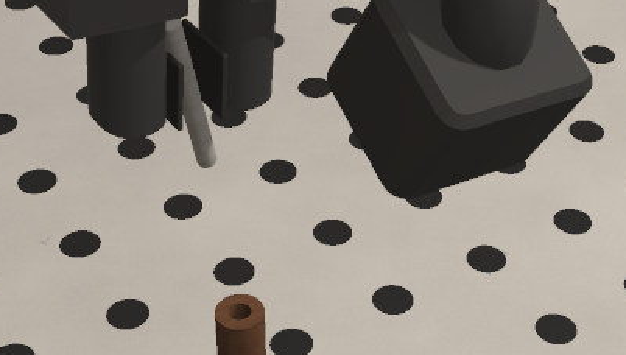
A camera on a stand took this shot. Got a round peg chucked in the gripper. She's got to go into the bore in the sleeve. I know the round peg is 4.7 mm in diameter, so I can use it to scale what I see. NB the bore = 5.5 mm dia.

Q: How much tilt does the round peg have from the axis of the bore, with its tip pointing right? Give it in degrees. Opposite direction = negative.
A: +7

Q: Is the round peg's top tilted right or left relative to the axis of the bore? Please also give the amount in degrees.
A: Left, 7°

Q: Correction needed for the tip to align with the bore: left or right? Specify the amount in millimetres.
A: Right, 5.6 mm

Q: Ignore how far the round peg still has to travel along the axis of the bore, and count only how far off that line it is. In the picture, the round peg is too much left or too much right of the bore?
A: Too much left

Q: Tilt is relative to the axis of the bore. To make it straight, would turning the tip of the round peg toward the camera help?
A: Yes

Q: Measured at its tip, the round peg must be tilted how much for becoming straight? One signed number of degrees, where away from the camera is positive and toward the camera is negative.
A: -14°

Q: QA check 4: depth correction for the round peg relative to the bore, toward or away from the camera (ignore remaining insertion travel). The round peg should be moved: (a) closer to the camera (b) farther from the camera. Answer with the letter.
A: a
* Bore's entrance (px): (239, 311)
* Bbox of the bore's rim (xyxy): [228, 303, 251, 319]
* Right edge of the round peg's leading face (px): (217, 158)
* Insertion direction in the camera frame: [-0.05, 0.76, 0.65]
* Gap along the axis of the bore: 40.3 mm
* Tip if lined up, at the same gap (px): (233, 184)
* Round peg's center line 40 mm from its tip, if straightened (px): (197, 9)
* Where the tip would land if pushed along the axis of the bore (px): (215, 286)
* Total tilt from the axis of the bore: 15°
